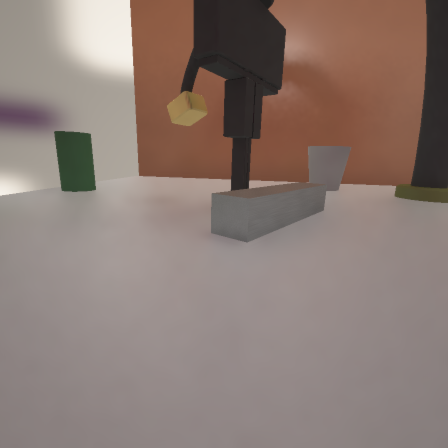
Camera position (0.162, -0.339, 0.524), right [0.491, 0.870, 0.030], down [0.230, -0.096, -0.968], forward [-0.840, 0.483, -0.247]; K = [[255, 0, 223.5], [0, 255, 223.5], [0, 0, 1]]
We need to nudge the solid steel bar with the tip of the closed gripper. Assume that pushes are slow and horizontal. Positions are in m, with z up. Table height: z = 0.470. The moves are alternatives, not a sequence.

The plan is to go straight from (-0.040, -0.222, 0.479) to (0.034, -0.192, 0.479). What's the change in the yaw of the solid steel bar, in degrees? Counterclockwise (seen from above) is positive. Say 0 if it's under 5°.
40

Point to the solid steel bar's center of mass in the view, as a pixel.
(280, 203)

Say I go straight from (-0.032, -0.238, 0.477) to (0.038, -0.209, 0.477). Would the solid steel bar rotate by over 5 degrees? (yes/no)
yes

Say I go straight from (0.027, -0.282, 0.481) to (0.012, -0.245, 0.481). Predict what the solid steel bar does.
It slides along with almost no turn.

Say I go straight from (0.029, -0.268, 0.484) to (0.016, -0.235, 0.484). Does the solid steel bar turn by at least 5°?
No

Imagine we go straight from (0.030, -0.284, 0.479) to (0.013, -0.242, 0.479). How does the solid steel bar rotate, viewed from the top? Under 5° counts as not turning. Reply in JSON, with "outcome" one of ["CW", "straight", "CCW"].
{"outcome": "straight"}

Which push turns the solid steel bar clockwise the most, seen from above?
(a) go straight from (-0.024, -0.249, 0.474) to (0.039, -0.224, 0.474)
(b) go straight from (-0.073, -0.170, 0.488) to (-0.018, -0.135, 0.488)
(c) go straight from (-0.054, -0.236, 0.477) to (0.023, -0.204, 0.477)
(b)

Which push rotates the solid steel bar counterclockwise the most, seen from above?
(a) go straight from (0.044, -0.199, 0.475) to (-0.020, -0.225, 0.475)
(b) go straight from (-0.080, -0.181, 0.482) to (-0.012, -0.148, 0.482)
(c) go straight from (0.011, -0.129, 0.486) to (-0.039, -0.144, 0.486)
(c)

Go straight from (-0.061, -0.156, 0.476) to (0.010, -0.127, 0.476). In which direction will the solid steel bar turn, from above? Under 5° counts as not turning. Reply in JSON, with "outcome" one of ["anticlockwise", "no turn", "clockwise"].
{"outcome": "clockwise"}

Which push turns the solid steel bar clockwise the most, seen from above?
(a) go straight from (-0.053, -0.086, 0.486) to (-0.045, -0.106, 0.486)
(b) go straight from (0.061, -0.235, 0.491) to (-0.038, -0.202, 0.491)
(b)
